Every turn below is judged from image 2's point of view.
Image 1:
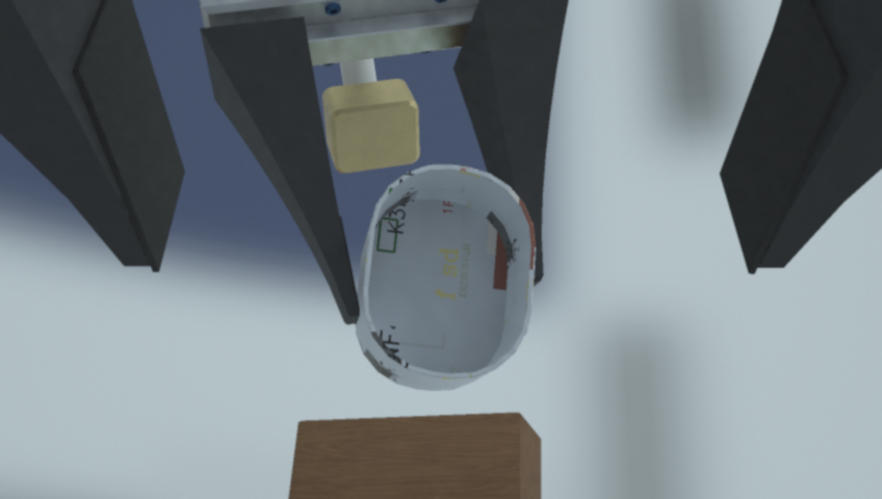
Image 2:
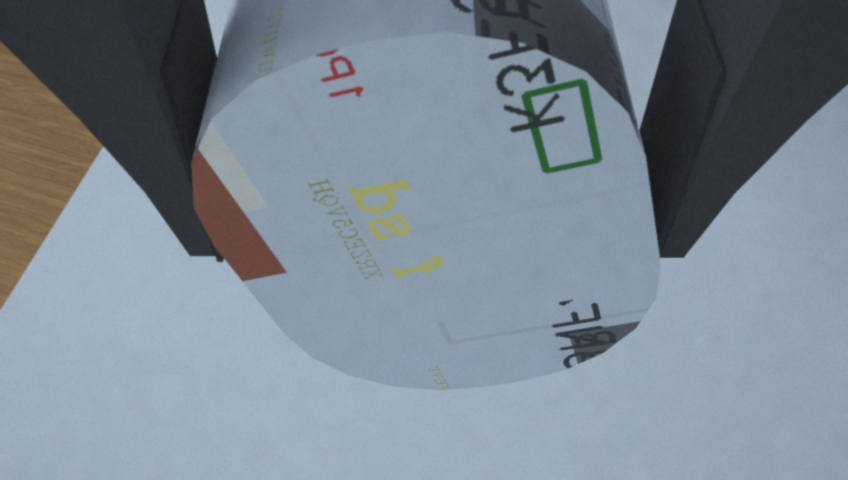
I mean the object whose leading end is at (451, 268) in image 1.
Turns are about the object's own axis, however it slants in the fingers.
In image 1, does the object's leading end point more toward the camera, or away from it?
toward

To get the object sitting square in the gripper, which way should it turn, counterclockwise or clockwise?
clockwise

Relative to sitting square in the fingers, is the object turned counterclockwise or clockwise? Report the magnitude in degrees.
counterclockwise, 18 degrees
